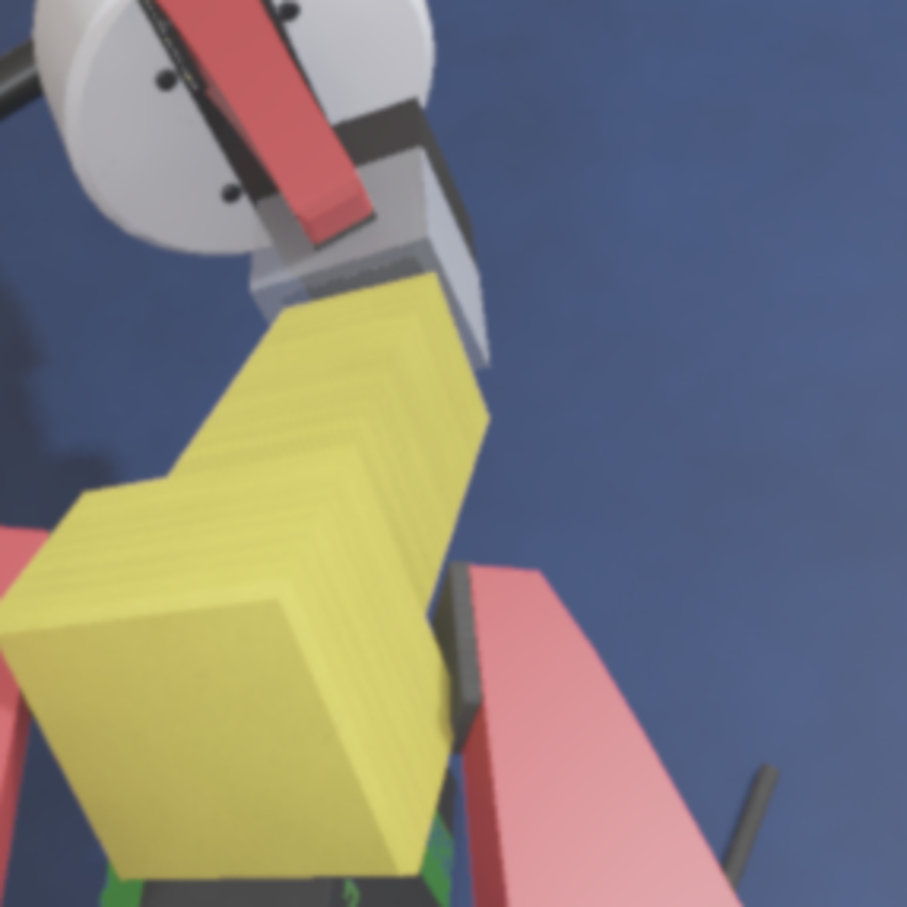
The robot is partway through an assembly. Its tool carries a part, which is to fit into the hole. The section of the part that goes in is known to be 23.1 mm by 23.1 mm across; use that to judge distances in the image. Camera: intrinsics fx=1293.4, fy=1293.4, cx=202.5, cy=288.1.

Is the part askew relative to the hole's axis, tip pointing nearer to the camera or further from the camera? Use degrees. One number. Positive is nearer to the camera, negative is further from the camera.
-17
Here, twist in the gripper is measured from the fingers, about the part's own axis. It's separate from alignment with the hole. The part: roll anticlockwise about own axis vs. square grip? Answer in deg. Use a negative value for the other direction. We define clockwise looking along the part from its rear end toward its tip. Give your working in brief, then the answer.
Across its tip, its midline runs from x=312, y=378 to x=461, y=346
Square in the fingers, that would run from x=307, y=345 to x=465, y=381
So it's rolled about 28° anticlockwise
Final answer: +28
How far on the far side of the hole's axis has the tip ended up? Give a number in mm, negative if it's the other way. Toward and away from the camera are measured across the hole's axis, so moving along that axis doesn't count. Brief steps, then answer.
Tip at x=385, y=363, hole at x=371, y=329
Gap along the axis ≈ 27.2 mm
Pushed straight in, it lands at x=380, y=243
Its miss has a component of 86.2 px nearer to the camera
Scale that way ≈ 4.58 px/mm
Offset = 86.2 / 4.58 = 18.8 mm
Final answer: -18.8
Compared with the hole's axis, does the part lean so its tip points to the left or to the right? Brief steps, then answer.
Tip at x=385, y=363
50 mm back along its center line: x=282, y=569
If it were straight, that would be at x=397, y=669
The difference has a component of 108.8 px to the left
At about 8.91 px/mm, that's 108.8 / 8.91 = 12.2 mm
Its rear end leans asin(12.2 / 50) = 14° that way, so its tip points to the right
Final answer: Right
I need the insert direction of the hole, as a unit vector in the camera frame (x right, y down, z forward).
[0.08, -0.66, 0.75]
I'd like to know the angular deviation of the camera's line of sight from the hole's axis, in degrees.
43°
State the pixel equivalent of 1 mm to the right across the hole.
6.0
